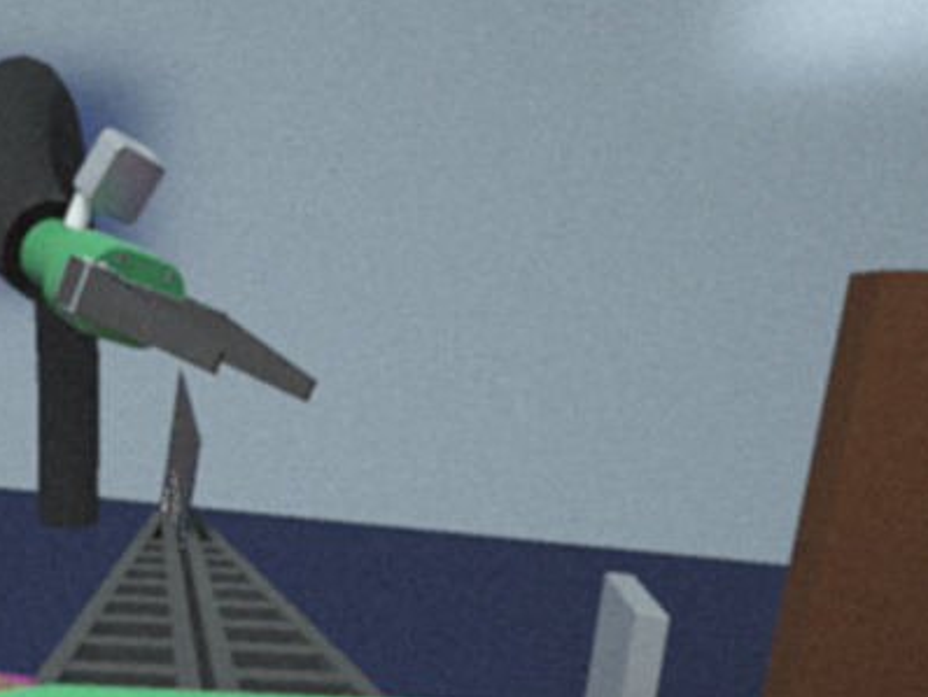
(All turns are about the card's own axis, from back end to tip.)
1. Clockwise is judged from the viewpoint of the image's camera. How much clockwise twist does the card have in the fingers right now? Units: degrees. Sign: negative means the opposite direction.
4.8

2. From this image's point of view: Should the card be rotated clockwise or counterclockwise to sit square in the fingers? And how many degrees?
counterclockwise, 4.8°
